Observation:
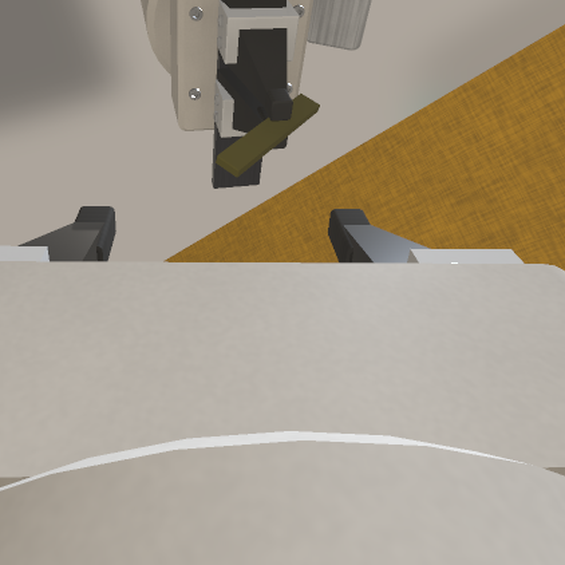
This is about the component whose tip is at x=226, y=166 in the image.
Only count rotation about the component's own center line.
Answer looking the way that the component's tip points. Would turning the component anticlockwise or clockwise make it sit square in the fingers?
clockwise

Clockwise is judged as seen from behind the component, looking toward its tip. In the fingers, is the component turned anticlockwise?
yes

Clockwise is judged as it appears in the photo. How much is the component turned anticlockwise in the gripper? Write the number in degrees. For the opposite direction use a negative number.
-11
